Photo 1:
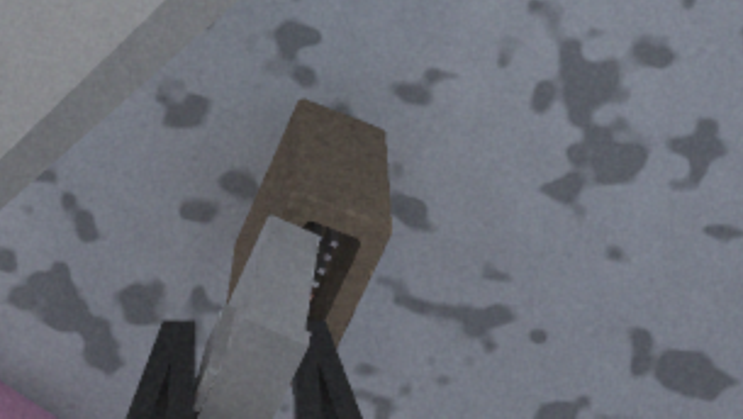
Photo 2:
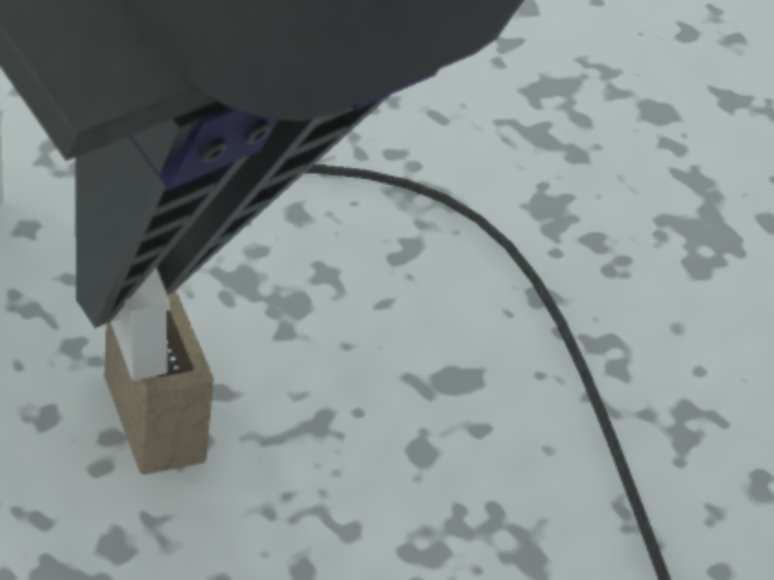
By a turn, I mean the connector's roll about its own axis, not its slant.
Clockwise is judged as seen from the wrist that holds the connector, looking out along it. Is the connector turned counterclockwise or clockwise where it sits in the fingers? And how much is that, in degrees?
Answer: Clockwise, 21°
